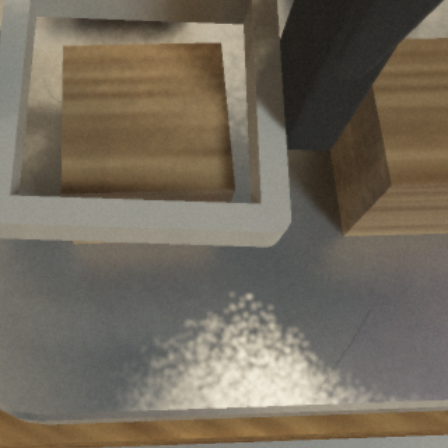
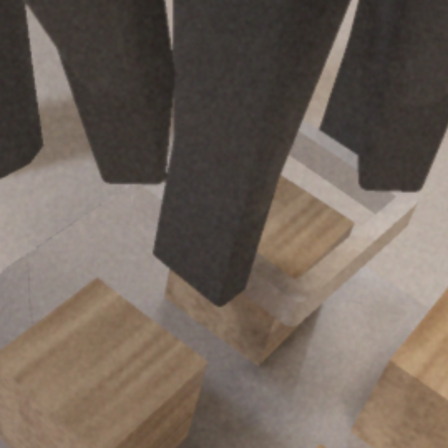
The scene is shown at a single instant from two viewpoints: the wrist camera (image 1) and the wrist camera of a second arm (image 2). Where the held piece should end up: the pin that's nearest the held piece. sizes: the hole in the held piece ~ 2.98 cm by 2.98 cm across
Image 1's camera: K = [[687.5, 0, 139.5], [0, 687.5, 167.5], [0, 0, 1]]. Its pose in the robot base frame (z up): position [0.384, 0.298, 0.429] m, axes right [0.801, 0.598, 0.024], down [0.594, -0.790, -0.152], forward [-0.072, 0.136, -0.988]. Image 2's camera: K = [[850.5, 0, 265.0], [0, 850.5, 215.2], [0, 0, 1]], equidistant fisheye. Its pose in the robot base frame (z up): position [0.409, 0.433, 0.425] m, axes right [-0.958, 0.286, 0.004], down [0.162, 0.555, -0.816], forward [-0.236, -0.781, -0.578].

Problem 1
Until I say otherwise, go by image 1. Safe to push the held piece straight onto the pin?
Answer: No. Roll the held piece 3° anticlockwise, as seen from its rear end. Then guide it straight on.
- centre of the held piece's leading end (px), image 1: (137, 112)
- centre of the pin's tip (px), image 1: (145, 114)
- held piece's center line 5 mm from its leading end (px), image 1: (138, 94)
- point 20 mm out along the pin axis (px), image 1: (149, 29)
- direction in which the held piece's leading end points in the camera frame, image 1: [-0.03, 0.39, 0.92]
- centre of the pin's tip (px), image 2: (269, 219)
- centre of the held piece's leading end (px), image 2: (273, 213)
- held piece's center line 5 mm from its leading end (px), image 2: (279, 193)
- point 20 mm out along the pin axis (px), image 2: (296, 131)
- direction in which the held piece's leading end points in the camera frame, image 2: [-0.19, 0.70, 0.68]
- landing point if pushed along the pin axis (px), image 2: (273, 216)
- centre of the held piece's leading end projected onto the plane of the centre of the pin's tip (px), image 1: (137, 114)
